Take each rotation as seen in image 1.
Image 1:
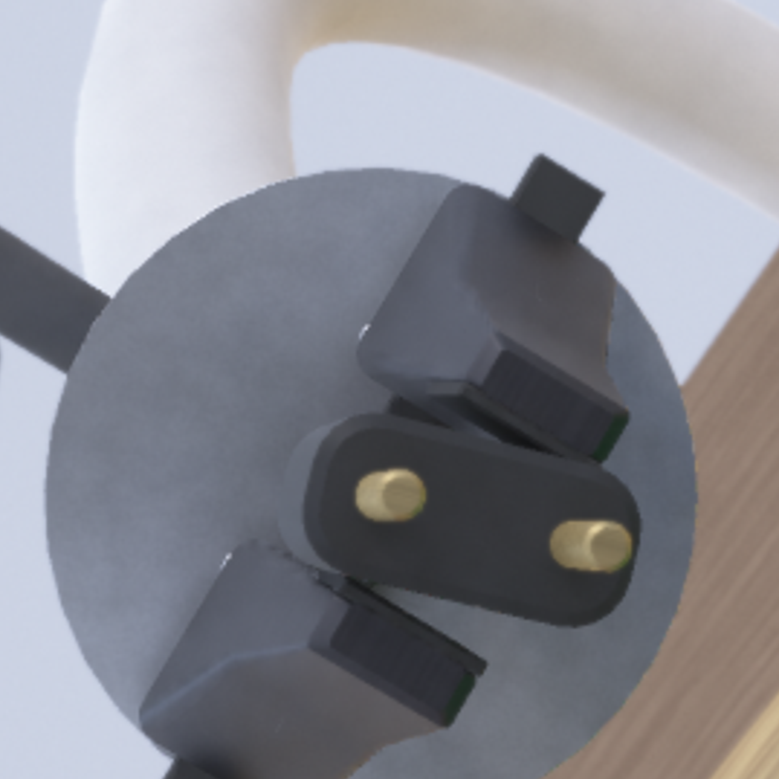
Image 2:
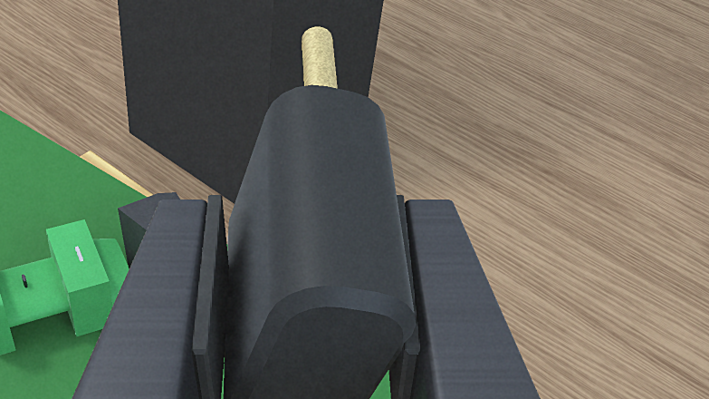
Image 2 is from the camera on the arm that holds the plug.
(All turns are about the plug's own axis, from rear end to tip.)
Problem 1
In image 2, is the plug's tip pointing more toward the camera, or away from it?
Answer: away
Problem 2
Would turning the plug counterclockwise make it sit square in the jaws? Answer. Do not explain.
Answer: no
